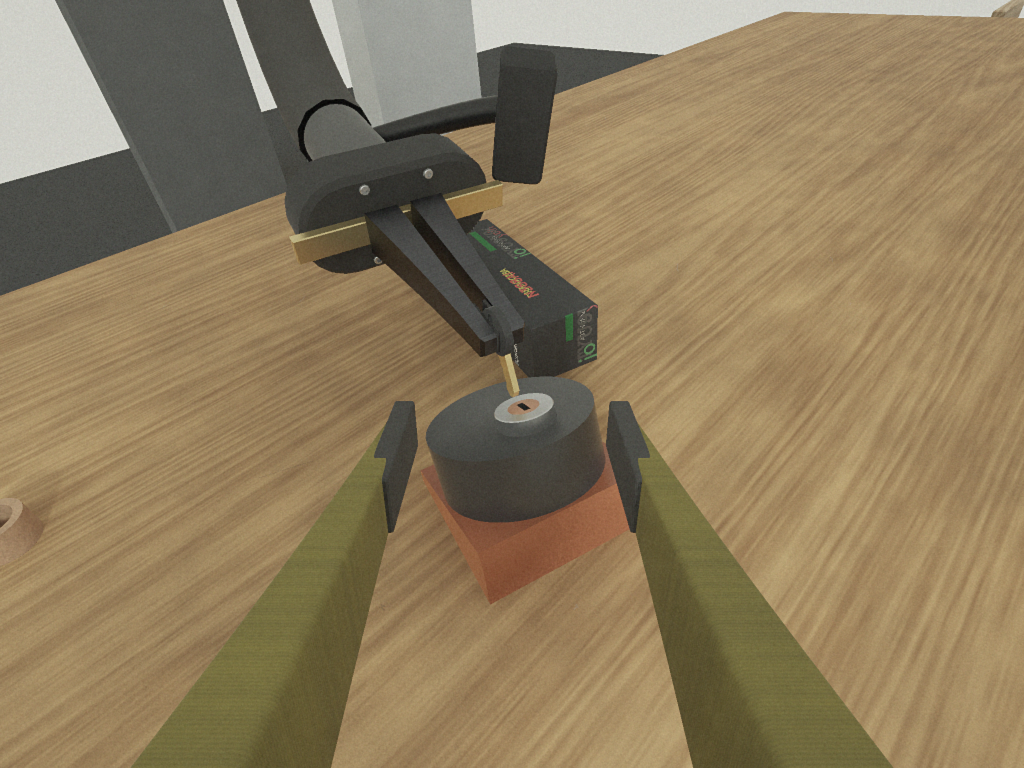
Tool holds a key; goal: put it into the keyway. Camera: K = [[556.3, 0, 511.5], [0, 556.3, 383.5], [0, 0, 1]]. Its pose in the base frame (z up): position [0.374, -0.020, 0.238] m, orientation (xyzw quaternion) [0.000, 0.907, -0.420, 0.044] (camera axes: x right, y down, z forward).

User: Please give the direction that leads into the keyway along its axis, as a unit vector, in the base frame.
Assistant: [-0.16, 0.28, -0.95]
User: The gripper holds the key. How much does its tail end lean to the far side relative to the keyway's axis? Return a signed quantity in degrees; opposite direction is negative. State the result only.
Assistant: 0
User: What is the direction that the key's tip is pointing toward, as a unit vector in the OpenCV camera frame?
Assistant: [0.23, 0.90, 0.37]
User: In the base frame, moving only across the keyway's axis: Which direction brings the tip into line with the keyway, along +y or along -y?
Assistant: +y
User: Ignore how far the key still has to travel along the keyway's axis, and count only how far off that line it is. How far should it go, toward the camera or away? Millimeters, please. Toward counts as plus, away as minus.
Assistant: +6.2 mm
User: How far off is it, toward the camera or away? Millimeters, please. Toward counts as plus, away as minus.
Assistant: -6.2 mm
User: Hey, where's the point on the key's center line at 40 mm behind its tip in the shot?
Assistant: x=491, y=308
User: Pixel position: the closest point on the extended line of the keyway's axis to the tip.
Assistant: x=521, y=399
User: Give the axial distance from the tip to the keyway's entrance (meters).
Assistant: 0.0034 m
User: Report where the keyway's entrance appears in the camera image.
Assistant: x=523, y=406
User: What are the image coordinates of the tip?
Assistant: x=514, y=395
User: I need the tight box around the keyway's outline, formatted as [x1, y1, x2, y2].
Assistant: [516, 402, 530, 411]
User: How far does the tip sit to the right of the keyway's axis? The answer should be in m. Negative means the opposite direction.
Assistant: -0.0026
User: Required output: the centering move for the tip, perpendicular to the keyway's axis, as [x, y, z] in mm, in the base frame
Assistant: [-3.5, 5.3, 2.2]
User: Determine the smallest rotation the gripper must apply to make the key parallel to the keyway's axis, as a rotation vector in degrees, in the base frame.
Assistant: [0, 0, 0]
